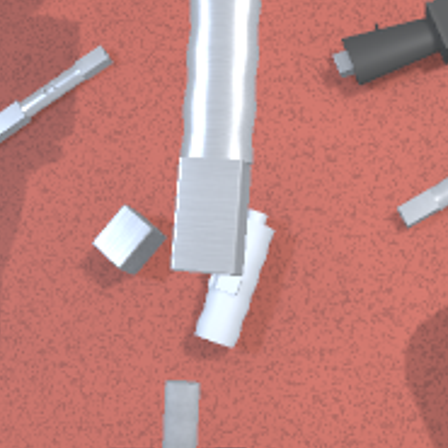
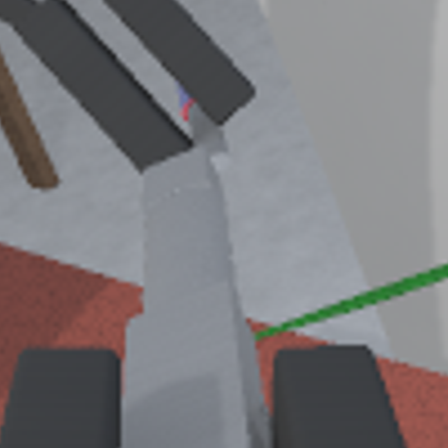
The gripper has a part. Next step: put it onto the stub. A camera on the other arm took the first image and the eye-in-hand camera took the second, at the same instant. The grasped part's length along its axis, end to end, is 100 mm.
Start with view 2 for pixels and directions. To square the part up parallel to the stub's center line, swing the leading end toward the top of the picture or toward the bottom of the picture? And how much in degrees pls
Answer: down, 4°
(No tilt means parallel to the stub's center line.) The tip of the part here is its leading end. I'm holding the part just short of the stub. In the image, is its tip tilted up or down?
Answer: Up
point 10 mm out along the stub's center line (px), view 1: (185, 320)
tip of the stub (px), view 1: (182, 382)
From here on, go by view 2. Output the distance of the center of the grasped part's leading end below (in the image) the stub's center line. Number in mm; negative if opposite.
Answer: -2.0
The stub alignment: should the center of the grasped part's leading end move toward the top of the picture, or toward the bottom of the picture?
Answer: down
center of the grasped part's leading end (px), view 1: (207, 273)
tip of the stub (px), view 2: (214, 164)
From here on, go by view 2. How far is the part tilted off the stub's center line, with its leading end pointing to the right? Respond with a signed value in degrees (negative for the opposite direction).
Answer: 1
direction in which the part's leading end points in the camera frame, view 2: [0.08, -0.17, 0.98]
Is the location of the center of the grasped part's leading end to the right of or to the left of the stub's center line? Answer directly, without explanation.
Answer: left
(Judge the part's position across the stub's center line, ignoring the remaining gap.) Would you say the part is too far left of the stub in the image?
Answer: Yes
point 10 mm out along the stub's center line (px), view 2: (218, 179)
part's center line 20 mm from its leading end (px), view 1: (217, 142)
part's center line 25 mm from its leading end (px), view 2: (186, 235)
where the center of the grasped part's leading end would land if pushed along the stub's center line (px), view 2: (179, 152)
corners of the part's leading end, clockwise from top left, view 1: (169, 270), (182, 271), (243, 276), (233, 275)
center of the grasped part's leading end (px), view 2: (183, 178)
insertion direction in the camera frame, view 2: [0.07, -0.11, 0.99]
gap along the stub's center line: 17.8 mm
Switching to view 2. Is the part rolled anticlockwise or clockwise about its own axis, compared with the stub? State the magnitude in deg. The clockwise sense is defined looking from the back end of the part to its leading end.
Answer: clockwise, 3°
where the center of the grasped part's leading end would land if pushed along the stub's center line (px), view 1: (202, 389)
